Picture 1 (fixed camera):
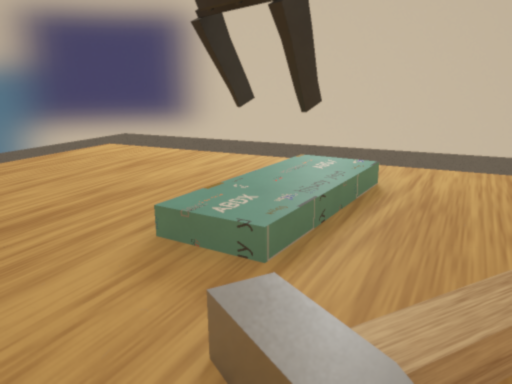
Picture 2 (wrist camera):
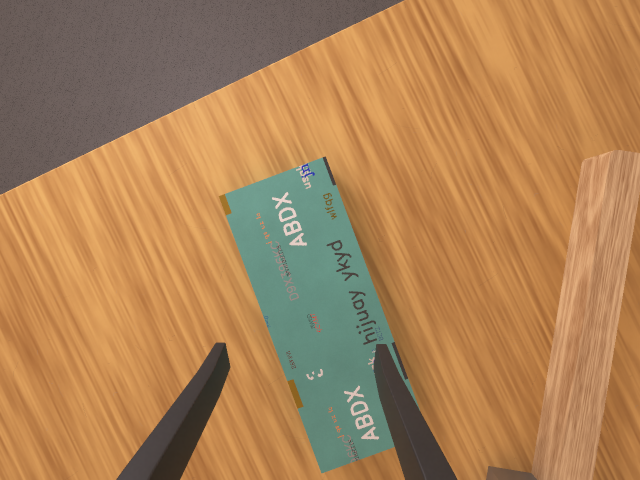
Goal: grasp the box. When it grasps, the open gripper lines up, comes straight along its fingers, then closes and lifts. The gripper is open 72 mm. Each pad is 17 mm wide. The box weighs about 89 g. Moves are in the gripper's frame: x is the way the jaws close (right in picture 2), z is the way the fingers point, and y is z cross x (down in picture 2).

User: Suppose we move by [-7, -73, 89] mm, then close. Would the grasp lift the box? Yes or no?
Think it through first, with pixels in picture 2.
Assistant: Open fingertips: [244, 170] and [350, 170]
Their height above the table: 28 mm
Way in: clear.
Between the pads: nothing. They close 4 mm short of it.
Answer: No

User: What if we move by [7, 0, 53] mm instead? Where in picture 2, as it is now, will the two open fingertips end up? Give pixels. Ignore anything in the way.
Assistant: [264, 291] and [371, 291]

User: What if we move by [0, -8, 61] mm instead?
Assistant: [255, 273] and [359, 274]

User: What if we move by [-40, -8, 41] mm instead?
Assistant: [182, 291] and [298, 292]

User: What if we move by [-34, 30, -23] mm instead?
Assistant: [147, 442] and [302, 443]
